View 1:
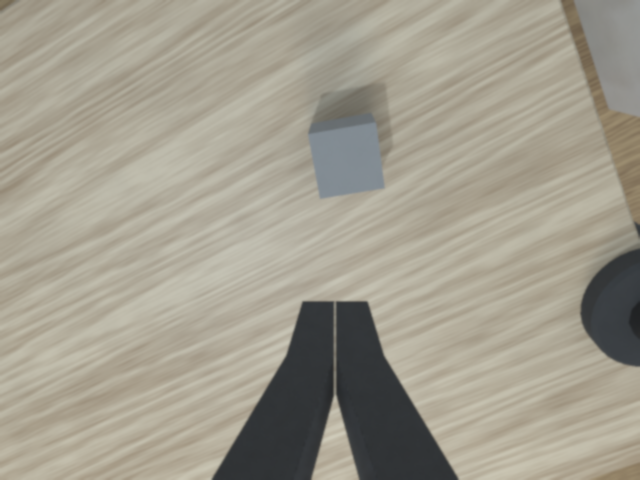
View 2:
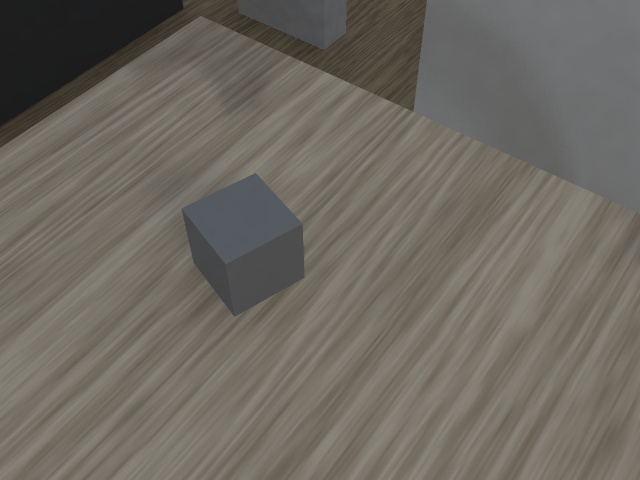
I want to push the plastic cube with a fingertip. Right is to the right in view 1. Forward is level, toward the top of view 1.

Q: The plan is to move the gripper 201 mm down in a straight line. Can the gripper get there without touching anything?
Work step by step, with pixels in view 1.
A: Path of the gripper's tip: (335, 319) to (334, 152)
Height above the table: 223 mm to 22 mm
After 184 mm, a finger hits the plastic cube at (334, 150).
Answer: No.
